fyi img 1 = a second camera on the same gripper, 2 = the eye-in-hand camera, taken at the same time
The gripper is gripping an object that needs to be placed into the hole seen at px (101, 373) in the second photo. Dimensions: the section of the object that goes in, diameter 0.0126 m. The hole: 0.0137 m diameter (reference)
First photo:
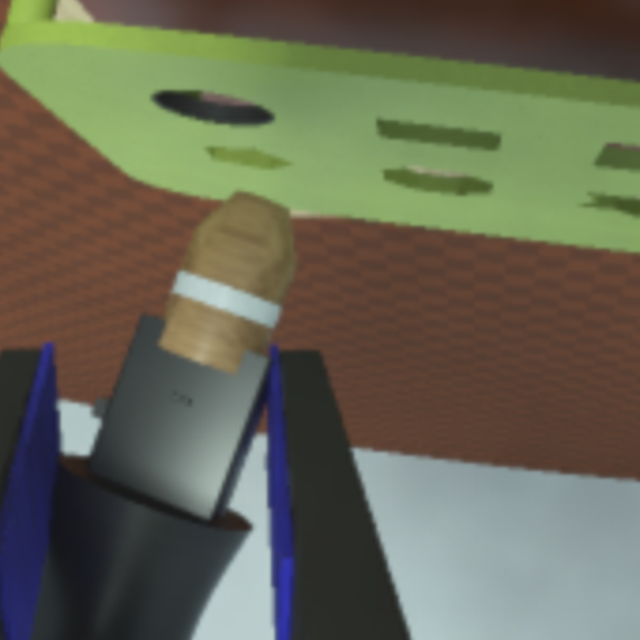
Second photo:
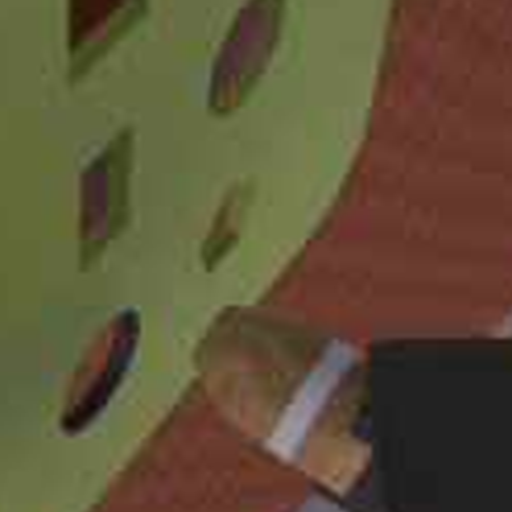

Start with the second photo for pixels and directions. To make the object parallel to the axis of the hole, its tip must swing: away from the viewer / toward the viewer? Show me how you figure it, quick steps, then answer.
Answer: Tip at [209, 332]
10 mm back along its center line: [292, 387]
If it were straight, that would be at [295, 378]
The difference has a component of 3.8 px away from the viewer
At about 2.31 px/mm, that's 3.8 / 2.31 = 1.6 mm
Its back end leans asin(1.6 / 10) = 9° that way, so its tip points toward the viewer
Answer: away
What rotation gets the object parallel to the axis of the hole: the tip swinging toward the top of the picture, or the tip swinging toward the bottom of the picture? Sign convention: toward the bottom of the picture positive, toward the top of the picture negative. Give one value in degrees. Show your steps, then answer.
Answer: Tip at [209, 332]
10 mm back along its center line: [292, 387]
If it were straight, that would be at [295, 378]
The difference has a component of 9.0 px toward the bottom of the picture
At about 10.08 px/mm, that's 9.0 / 10.08 = 0.9 mm
Its back end leans asin(0.9 / 10) = 5° that way, so its tip points toward the top of the picture
Answer: 5
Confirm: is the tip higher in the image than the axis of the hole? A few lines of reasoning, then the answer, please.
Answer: Tip at [209, 332], hole at [101, 373]
Gap along the axis ≈ 8.7 mm
Pushed straight in, it lands at [137, 294]
Its miss has a component of 86.1 px toward the top of the picture
Scale that way ≈ 9.78 px/mm
Offset = 86.1 / 9.78 = 8.8 mm
Answer: yes
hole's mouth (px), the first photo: [212, 108]
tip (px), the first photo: [262, 200]
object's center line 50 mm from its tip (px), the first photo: [116, 596]
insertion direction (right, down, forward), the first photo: [0.17, -0.96, 0.24]
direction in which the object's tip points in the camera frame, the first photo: [0.34, -0.92, 0.17]
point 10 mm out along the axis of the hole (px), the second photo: [183, 418]
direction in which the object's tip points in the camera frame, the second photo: [-0.83, -0.54, 0.14]
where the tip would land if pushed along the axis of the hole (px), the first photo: [274, 128]
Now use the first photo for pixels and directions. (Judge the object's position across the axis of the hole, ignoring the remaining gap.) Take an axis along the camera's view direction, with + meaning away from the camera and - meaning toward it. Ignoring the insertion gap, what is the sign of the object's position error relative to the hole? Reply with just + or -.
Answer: +
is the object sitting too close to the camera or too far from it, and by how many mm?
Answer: too far from the camera, 4.9 mm
